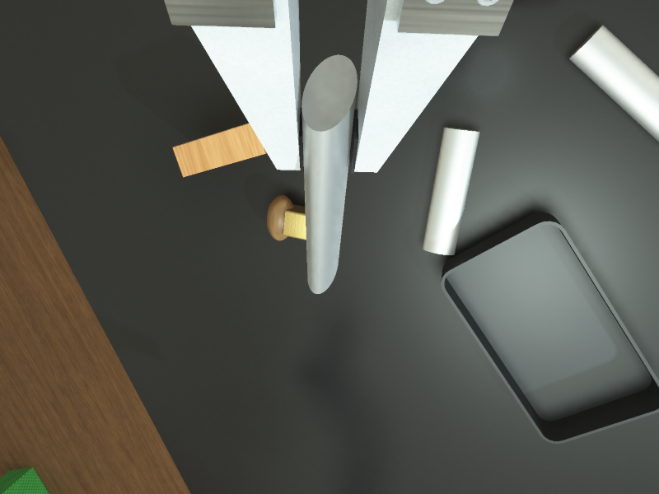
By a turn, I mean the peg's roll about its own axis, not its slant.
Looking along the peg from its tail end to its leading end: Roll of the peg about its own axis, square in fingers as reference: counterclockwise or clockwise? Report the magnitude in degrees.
13° clockwise
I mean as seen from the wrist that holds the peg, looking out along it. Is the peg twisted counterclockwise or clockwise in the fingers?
Clockwise
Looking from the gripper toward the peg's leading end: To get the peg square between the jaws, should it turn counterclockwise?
Yes
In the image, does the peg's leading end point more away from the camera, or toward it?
Away
